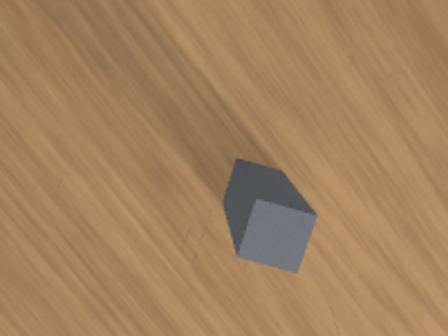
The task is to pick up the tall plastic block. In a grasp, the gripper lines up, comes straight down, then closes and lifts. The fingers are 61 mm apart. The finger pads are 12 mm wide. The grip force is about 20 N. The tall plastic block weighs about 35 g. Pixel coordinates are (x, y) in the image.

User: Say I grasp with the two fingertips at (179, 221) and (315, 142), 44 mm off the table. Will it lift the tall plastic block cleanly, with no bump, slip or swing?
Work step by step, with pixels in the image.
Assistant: Way in: clear.
The fingers overlap it by 37 mm from their tips.
They meet a corner or a slope.
That's too steep for friction to hold.
Answer: No.
